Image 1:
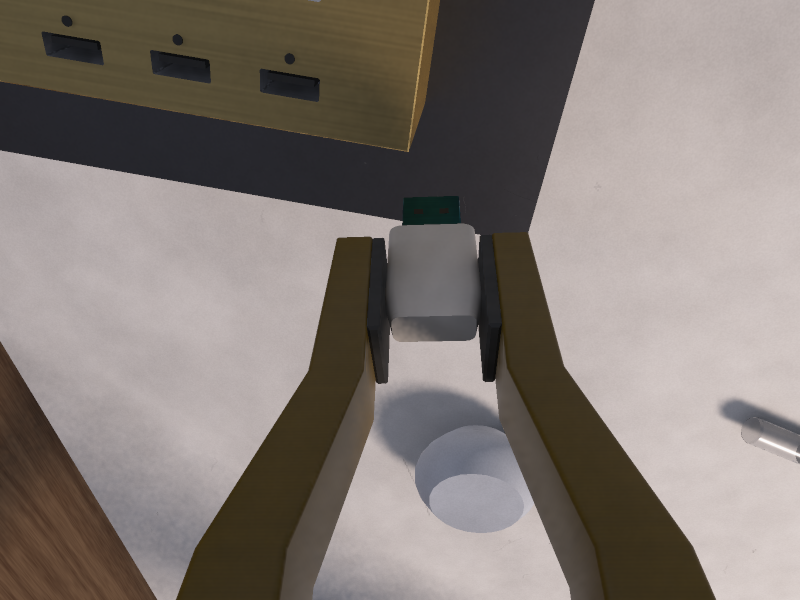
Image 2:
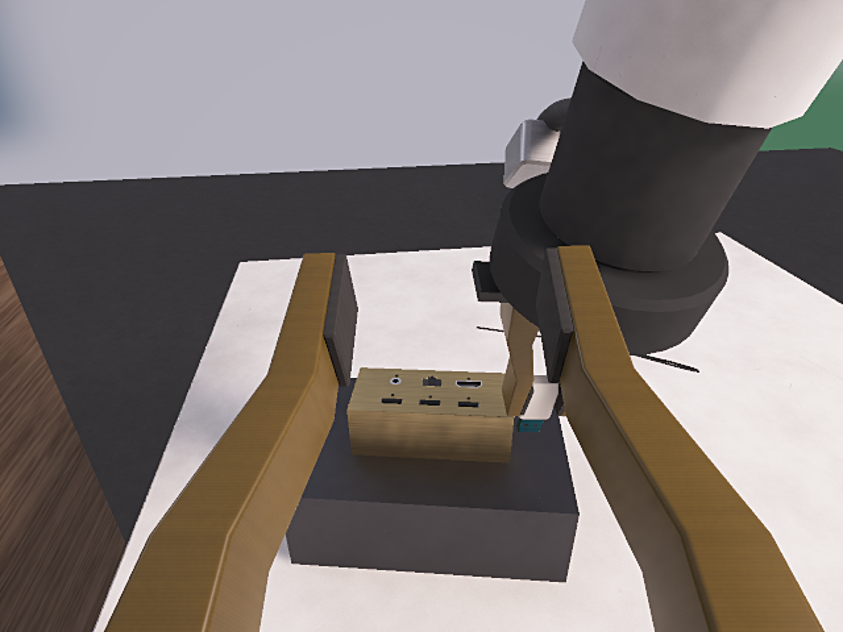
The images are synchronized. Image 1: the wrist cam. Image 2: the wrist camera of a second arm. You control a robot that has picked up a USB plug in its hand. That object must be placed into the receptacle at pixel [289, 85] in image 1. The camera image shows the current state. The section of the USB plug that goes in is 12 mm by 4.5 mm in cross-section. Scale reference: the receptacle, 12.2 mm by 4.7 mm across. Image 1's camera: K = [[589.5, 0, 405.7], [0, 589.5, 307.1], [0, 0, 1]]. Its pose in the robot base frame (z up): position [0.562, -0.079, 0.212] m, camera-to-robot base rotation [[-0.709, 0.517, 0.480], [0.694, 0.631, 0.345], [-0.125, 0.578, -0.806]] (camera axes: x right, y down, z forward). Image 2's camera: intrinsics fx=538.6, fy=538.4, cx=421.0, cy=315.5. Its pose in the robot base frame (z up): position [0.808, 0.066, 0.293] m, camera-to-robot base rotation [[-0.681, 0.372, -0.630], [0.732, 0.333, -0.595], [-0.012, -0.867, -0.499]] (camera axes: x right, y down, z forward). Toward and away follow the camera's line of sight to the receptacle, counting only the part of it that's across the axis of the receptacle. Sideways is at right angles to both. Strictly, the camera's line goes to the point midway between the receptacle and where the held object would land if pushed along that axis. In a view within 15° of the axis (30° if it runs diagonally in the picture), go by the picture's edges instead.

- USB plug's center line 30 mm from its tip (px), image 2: [540, 390]
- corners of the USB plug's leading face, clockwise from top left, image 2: [516, 425], [537, 426], [539, 432], [517, 432]
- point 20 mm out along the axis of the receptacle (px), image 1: [256, 117]
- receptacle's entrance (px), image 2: [468, 404]
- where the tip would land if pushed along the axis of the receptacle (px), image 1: [431, 202]
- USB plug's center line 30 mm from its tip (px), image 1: [433, 298]
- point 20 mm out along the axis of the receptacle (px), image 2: [469, 376]
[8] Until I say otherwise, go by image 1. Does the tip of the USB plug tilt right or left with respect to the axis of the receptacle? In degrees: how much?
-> left, 9.2°
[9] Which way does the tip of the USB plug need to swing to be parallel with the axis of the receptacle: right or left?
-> right
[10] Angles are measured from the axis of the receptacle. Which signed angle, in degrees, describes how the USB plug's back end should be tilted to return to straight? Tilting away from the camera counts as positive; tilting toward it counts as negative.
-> -4.4°
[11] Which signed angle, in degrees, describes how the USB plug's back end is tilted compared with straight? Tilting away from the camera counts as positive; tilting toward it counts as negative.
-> +4.4°
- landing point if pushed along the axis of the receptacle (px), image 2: [527, 430]
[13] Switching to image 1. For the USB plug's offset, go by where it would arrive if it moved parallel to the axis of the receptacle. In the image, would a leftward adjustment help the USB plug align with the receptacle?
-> Yes
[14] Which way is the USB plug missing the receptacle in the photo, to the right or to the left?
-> It's missing it to the right.
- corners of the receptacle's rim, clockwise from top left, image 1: [259, 68], [319, 78], [319, 102], [260, 92]
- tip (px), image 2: [527, 429]
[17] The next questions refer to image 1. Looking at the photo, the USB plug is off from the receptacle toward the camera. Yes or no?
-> No
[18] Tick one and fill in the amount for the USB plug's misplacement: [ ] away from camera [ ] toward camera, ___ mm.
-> Away from camera, 7.4 mm
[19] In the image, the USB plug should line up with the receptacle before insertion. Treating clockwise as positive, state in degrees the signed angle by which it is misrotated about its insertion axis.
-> -9.6°
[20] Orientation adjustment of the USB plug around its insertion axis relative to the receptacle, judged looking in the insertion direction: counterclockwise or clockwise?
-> clockwise
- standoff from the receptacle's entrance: 1.0 mm
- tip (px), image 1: [431, 204]
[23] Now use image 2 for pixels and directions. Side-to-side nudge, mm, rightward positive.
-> -33.6 mm
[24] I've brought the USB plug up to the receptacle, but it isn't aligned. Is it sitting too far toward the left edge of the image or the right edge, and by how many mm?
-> The right edge, 33.6 mm
